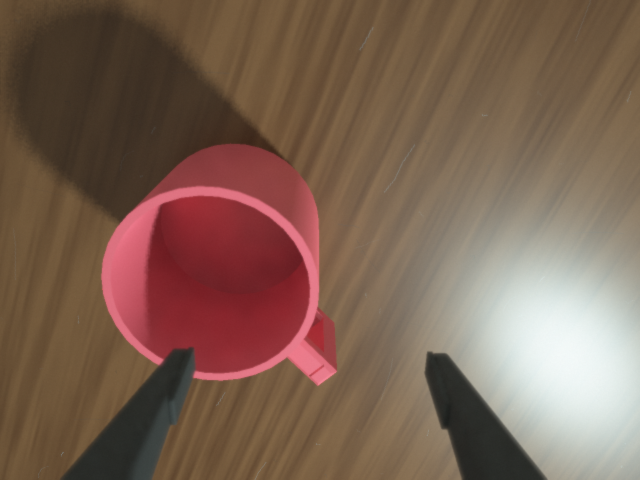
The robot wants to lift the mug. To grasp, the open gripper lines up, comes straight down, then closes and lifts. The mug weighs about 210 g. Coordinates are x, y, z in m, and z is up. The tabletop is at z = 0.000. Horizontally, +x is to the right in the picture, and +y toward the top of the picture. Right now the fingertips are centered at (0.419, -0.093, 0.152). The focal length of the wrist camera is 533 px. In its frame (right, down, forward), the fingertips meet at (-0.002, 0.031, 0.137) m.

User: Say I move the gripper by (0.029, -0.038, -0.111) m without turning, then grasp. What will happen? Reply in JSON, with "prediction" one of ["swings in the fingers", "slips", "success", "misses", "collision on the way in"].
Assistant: {"prediction": "collision on the way in"}
